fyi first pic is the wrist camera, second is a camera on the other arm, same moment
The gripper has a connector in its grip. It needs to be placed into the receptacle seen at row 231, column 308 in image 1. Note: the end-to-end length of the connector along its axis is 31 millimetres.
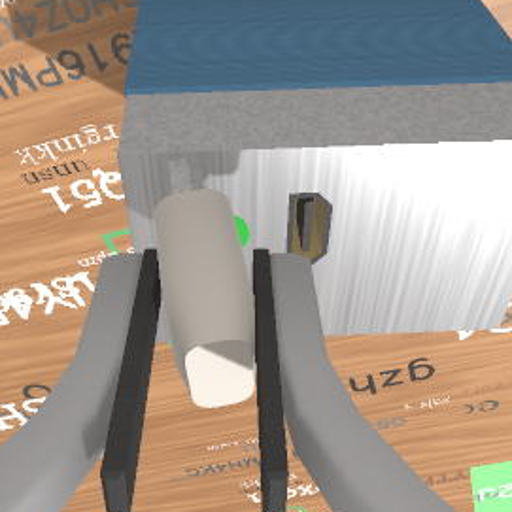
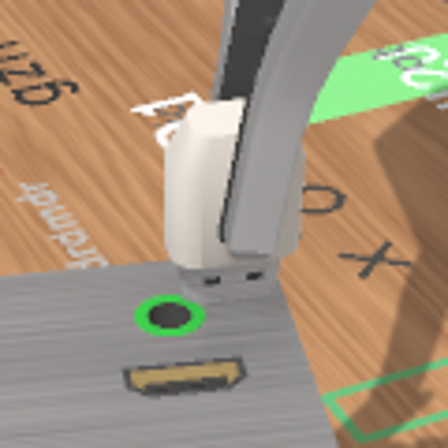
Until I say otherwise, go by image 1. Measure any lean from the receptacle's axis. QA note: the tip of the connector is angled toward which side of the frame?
Left

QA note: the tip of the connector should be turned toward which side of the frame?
Right

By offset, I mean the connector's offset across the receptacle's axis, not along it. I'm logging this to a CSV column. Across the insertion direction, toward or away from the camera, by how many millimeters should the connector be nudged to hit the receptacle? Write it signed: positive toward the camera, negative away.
-10.2

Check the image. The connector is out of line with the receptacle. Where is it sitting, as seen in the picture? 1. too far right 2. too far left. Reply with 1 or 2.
2

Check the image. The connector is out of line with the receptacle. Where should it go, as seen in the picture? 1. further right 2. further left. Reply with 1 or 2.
1

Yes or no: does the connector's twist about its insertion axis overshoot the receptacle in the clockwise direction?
No

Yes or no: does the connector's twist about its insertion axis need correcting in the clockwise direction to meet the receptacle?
Yes
